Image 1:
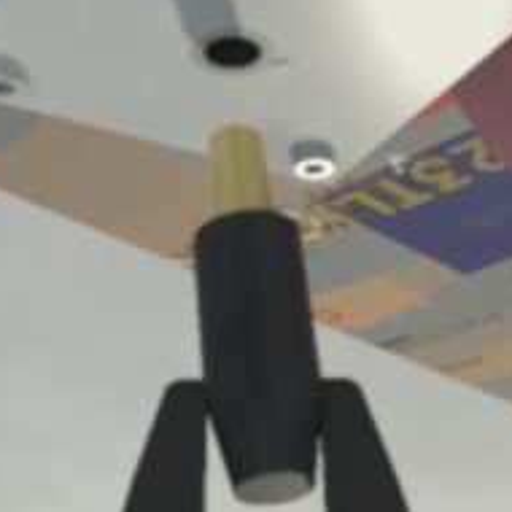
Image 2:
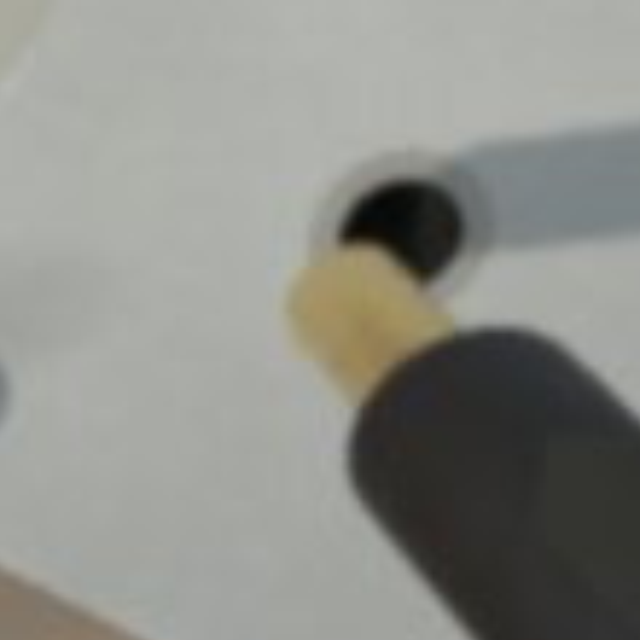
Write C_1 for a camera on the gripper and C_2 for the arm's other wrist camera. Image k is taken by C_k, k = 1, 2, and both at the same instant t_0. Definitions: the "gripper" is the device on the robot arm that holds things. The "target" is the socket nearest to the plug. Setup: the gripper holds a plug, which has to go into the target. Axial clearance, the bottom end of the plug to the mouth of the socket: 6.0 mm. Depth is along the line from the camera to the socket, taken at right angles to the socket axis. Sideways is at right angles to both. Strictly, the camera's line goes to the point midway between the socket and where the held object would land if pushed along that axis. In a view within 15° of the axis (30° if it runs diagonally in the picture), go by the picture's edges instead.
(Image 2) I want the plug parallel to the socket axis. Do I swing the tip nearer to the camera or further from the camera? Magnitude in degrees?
7° further

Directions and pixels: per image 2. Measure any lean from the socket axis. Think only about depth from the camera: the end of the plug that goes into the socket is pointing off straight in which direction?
Toward the camera

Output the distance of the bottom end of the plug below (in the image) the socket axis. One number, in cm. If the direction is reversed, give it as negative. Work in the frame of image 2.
0.37

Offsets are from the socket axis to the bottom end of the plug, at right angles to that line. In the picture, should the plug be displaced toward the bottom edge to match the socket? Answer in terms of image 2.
No

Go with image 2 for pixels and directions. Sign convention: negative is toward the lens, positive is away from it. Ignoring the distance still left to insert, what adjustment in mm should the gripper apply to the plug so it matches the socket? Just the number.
4.0

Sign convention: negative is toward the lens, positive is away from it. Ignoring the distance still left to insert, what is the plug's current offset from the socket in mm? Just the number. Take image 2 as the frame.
-4.0

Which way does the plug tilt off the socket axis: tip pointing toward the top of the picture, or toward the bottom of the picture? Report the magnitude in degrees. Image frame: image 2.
1° up
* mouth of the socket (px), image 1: (232, 52)
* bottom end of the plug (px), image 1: (234, 134)
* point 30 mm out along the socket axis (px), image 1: (233, 369)
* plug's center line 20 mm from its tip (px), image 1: (257, 335)
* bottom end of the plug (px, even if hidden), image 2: (336, 292)
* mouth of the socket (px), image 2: (400, 235)
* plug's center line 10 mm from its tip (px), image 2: (457, 421)
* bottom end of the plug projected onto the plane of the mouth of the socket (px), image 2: (281, 236)
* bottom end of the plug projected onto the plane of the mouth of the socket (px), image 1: (234, 82)
